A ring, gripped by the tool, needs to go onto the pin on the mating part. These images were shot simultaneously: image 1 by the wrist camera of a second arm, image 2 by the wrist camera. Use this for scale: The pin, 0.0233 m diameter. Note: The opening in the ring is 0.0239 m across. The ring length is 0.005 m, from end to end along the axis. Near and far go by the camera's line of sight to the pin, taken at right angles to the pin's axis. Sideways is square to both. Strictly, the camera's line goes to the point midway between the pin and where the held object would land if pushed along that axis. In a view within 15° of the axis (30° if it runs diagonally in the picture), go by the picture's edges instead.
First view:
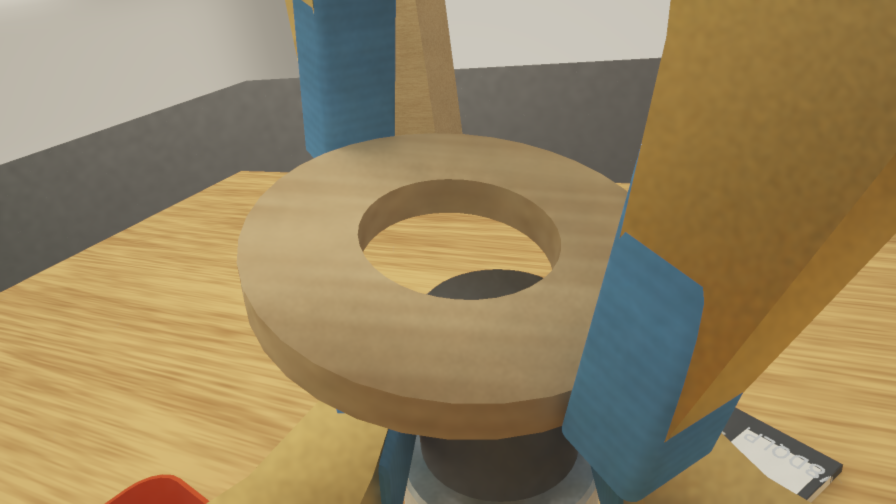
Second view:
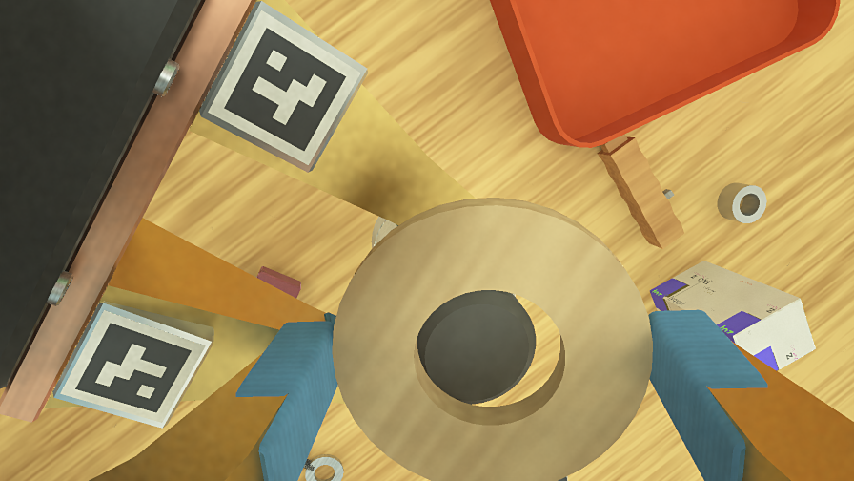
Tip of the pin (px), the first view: [495, 303]
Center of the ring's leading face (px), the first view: [456, 267]
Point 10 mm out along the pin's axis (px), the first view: [493, 235]
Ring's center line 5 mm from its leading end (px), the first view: [459, 234]
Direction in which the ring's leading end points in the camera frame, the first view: [-0.06, 0.79, 0.61]
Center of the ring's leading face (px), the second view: [488, 344]
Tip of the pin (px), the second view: [477, 353]
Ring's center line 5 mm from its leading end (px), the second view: [488, 358]
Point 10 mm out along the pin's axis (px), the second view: [491, 382]
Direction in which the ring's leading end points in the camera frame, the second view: [0.08, -0.30, 0.95]
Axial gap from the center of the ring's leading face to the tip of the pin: 7.1 mm
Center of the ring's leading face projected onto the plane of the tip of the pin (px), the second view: [478, 326]
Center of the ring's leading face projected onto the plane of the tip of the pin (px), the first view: [459, 316]
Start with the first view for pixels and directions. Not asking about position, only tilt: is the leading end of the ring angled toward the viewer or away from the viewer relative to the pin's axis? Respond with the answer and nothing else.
Away
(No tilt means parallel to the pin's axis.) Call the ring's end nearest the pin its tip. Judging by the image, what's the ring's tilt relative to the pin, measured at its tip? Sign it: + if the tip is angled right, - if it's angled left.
-7°
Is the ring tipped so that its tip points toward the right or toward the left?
Its tip points toward the left.
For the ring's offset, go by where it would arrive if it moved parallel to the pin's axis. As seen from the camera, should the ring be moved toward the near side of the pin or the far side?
far
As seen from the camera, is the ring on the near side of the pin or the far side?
near
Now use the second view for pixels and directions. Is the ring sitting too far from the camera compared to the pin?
No
